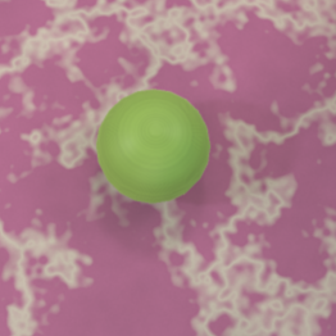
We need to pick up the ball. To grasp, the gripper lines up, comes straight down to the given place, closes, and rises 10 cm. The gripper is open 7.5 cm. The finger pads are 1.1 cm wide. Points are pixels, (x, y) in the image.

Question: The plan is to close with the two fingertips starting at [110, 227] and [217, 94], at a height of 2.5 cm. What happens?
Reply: It's held firmly, and lifts cleanly.
